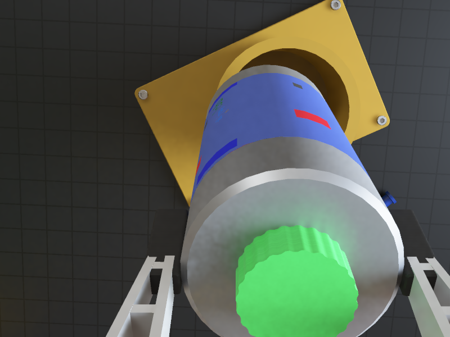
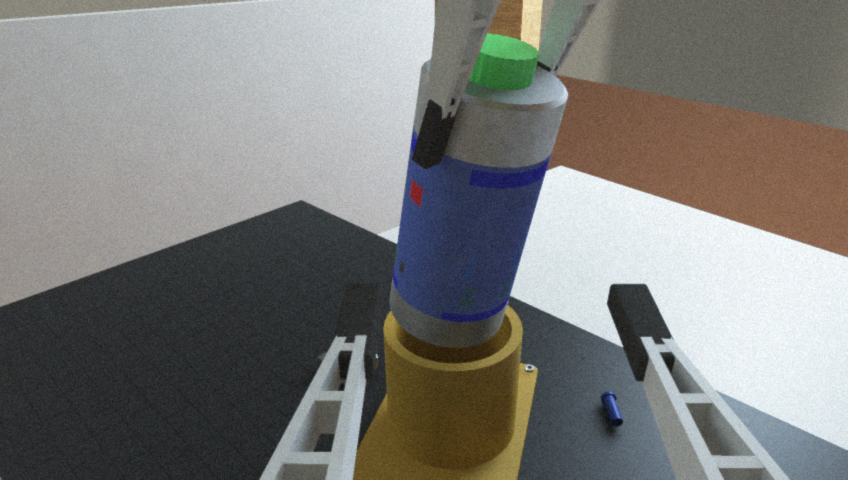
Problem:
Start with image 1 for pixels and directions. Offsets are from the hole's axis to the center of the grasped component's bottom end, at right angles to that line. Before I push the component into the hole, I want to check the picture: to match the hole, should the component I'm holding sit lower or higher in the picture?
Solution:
higher
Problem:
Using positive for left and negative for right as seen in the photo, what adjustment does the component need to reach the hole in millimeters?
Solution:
-12.0 mm
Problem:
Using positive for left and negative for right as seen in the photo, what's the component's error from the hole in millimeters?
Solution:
+12.0 mm
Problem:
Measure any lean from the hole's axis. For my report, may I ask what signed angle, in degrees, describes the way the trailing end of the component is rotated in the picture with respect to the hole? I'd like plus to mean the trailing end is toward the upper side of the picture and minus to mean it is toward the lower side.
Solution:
-12°
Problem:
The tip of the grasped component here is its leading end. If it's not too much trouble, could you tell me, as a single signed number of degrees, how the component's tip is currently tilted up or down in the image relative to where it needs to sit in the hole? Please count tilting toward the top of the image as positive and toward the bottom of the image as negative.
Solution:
+12°
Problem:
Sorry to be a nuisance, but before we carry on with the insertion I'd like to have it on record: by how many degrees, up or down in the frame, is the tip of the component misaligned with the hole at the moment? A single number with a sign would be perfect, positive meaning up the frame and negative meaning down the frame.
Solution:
+12°
